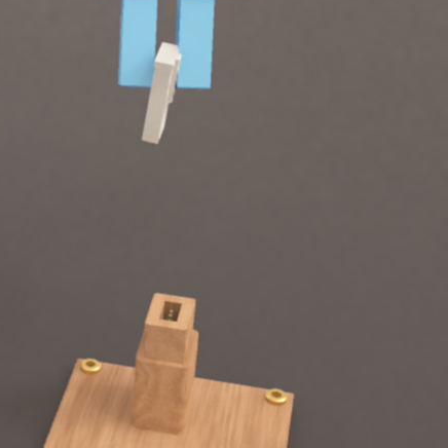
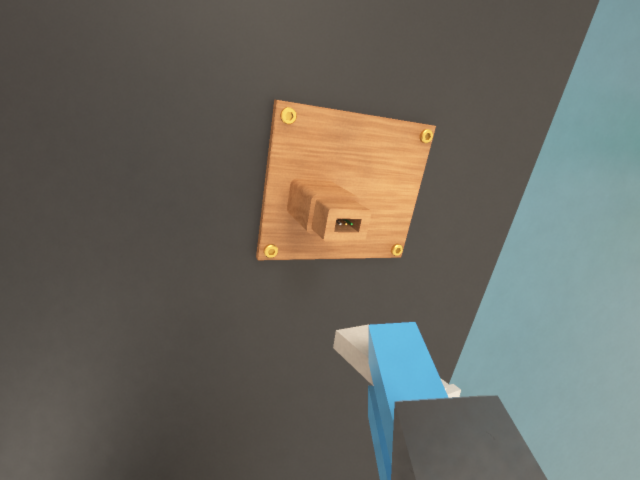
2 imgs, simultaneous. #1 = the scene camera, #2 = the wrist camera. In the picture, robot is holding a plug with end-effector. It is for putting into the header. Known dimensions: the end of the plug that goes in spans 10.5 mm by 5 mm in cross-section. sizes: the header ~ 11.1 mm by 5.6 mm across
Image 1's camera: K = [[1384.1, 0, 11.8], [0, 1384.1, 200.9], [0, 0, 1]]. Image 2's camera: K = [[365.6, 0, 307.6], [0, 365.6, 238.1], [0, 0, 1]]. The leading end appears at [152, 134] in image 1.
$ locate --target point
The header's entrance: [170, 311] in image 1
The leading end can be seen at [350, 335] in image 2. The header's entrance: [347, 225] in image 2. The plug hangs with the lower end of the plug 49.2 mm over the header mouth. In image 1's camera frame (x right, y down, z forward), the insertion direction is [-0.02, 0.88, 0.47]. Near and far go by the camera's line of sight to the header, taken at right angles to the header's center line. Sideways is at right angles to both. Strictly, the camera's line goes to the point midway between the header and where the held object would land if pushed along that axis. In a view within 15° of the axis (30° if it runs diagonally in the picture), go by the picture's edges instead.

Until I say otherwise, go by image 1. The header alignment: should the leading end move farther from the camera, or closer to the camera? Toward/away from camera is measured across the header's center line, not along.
closer
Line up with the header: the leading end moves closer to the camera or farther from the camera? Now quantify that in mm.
closer, 23.7 mm
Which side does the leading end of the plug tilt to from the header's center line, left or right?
left
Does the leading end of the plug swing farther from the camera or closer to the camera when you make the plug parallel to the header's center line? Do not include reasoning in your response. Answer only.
closer
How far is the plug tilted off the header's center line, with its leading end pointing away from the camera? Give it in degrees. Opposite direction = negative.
8
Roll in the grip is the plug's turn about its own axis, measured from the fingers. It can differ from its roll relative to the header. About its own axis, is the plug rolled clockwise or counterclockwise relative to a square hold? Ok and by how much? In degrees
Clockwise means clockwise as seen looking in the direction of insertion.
clockwise, 15 deg
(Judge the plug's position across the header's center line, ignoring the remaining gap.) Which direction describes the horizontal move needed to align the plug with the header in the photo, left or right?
Right
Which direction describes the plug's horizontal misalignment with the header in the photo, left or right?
Left
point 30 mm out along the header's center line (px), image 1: [178, 227]
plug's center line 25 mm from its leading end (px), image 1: [165, 64]
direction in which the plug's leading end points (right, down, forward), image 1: [-0.09, 0.80, 0.59]
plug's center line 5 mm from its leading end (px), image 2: [362, 345]
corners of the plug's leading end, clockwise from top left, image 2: [335, 329], [367, 324], [364, 340], [332, 347]
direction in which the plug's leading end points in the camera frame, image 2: [-0.49, -0.27, 0.83]
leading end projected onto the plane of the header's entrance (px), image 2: [289, 256]
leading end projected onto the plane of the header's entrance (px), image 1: [142, 270]
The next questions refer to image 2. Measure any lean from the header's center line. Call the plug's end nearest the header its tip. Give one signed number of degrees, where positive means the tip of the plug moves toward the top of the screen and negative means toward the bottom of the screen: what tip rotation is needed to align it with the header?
9
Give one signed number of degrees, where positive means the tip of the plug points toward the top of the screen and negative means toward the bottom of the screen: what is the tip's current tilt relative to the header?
-9
